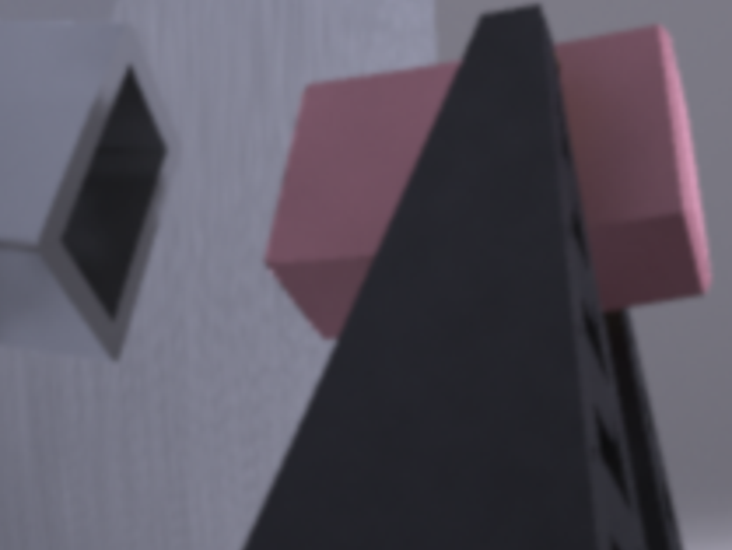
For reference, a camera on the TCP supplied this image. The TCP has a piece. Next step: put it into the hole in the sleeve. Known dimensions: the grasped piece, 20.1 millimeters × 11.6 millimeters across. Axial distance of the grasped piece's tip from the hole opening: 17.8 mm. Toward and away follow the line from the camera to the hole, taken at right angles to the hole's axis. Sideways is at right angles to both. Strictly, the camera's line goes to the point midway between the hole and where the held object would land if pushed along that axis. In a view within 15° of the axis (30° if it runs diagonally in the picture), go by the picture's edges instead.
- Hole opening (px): x=119, y=190
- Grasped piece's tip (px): x=306, y=209
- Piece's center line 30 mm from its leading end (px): x=649, y=162
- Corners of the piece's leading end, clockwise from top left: x=302, y=95, x=342, y=166, x=314, y=329, x=263, y=262
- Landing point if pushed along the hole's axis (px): x=122, y=201
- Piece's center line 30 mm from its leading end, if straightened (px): x=653, y=200

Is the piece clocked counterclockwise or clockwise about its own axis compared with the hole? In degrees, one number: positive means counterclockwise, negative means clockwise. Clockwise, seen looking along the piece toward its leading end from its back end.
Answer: -1

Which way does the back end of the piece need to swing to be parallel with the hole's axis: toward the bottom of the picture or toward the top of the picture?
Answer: Down

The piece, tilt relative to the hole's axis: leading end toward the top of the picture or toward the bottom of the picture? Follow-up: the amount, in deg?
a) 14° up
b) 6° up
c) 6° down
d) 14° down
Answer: c

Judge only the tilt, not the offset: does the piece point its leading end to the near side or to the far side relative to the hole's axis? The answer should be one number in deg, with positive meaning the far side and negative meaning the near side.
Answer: +9
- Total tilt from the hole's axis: 11°
